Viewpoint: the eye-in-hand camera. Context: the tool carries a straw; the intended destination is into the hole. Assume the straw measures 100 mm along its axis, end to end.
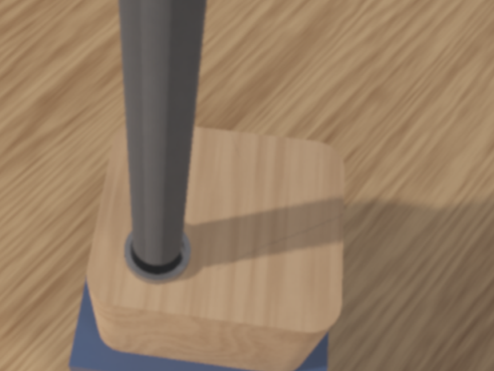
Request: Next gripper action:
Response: It's lined up and straight, so push it straight in.
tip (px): (157, 242)
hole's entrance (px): (157, 249)
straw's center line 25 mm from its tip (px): (158, 181)
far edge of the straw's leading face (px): (157, 220)
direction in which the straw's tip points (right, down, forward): [0.01, 0.43, 0.90]
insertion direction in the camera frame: [0.01, 0.43, 0.90]
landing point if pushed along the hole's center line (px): (157, 249)
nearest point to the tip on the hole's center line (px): (157, 242)
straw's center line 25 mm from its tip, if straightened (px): (158, 181)
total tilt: 0°
